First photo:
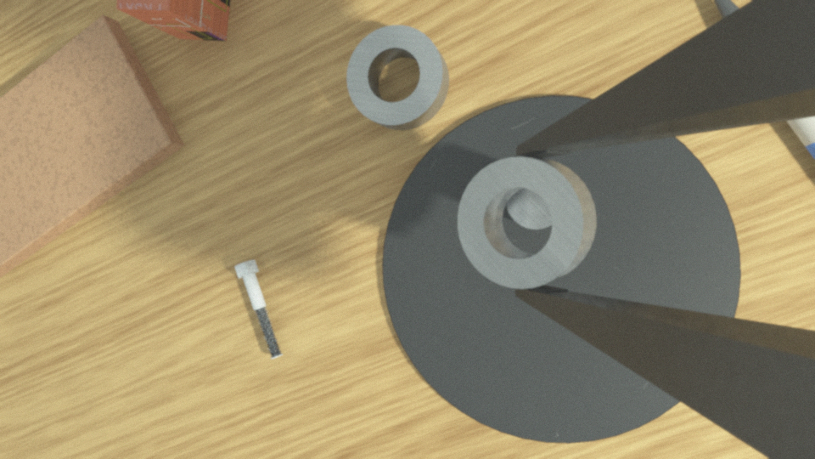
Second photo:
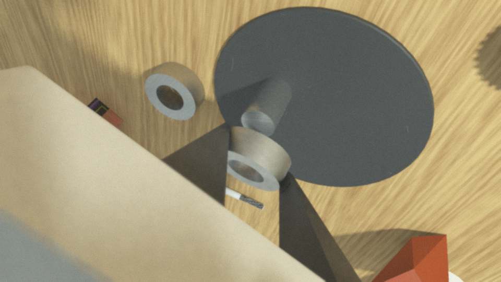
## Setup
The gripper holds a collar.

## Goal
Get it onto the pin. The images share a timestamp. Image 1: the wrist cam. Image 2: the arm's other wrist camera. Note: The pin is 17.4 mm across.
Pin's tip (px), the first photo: (535, 199)
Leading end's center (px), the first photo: (533, 220)
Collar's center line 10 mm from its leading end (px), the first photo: (520, 222)
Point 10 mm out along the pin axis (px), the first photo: (534, 198)
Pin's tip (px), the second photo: (257, 124)
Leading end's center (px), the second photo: (258, 148)
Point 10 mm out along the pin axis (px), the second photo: (250, 137)
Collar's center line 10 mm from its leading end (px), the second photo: (248, 166)
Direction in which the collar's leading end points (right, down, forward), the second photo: [0.46, -0.80, 0.38]
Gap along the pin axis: 12 mm
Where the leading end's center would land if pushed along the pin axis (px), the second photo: (267, 131)
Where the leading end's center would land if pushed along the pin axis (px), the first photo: (535, 220)
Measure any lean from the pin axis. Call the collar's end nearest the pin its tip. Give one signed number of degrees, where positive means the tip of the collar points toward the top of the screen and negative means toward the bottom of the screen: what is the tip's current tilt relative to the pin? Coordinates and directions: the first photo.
4
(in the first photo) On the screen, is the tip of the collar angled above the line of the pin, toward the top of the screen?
Yes
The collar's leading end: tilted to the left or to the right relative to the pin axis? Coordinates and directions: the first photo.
Right
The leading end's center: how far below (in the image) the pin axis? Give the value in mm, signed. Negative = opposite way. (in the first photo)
6
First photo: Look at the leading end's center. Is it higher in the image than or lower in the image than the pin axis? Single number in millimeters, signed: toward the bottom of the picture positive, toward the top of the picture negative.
6
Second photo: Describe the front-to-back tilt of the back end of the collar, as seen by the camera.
Leaning away from the camera
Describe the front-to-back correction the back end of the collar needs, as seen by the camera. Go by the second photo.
Leaning toward the camera
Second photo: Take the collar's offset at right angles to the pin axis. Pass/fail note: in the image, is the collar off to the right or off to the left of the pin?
Off to the right
